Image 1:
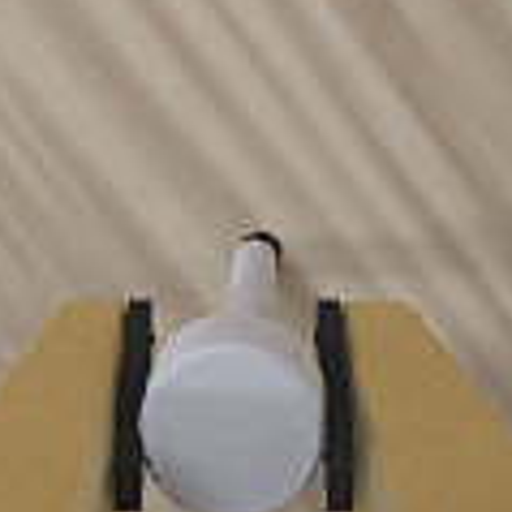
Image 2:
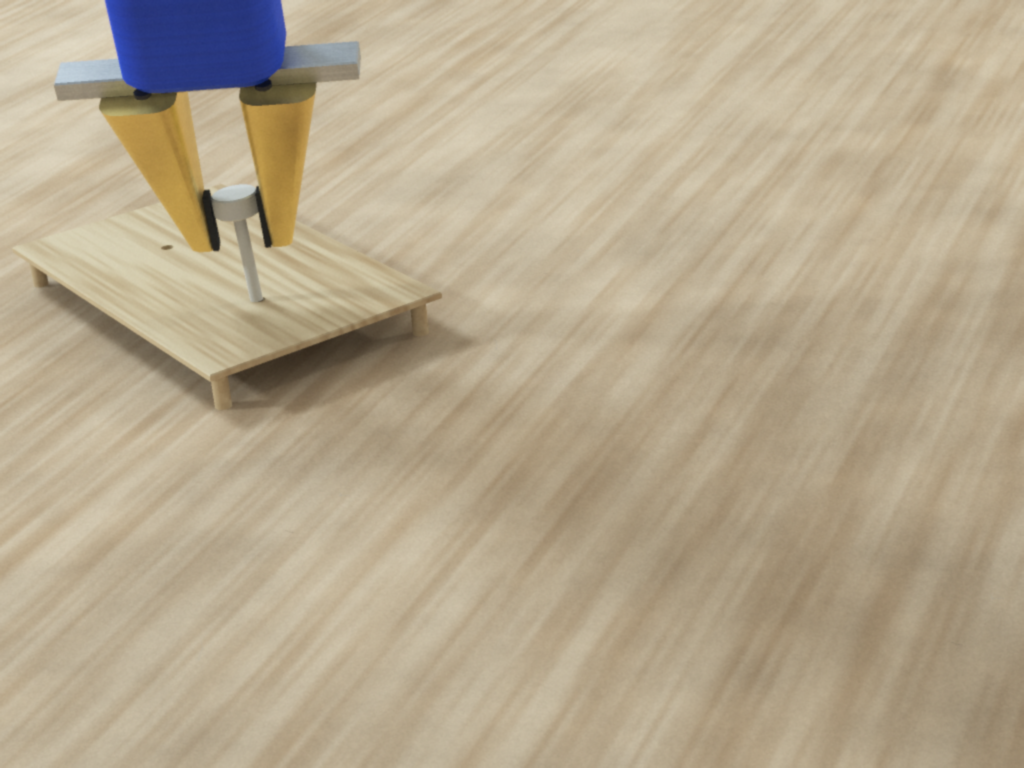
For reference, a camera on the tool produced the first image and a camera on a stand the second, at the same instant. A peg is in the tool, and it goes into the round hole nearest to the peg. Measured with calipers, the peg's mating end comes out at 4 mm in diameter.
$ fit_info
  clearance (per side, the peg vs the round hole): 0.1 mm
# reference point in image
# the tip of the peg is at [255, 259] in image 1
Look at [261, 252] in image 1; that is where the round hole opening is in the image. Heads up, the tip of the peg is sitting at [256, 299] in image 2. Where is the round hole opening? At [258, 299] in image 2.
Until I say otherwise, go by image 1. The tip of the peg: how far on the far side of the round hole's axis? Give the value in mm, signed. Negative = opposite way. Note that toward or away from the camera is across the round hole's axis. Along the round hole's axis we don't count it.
0.5
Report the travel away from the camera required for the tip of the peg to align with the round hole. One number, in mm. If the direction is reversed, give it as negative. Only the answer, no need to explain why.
-0.5
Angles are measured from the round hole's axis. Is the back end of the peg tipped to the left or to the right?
left
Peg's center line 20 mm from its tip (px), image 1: [243, 347]
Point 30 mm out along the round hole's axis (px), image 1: [267, 392]
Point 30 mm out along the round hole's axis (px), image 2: [245, 209]
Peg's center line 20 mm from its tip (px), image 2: [243, 240]
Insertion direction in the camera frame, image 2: [0.07, 0.89, 0.44]
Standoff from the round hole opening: 0.3 mm
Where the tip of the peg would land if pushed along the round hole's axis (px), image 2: [256, 300]
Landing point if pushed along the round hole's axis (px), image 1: [255, 258]
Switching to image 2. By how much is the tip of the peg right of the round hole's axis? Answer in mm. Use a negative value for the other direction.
-0.6
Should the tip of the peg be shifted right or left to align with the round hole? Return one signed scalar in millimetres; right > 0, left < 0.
0.6
